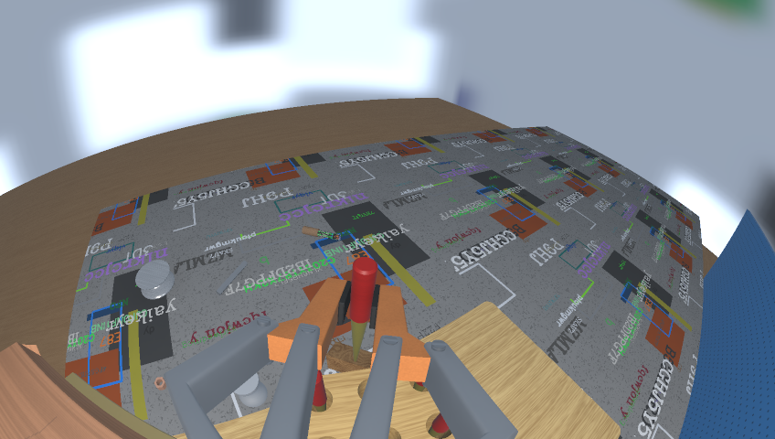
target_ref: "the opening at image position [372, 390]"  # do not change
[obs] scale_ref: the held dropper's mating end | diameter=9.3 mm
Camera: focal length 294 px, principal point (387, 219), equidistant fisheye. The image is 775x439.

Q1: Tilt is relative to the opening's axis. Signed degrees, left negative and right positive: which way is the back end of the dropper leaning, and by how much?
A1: +1.8°

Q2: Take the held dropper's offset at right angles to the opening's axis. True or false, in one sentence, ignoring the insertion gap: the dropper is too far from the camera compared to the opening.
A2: True, it is too far from the camera.

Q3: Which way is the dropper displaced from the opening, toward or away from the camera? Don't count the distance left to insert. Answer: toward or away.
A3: away

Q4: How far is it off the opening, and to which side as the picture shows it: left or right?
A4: 11.8 mm to the left
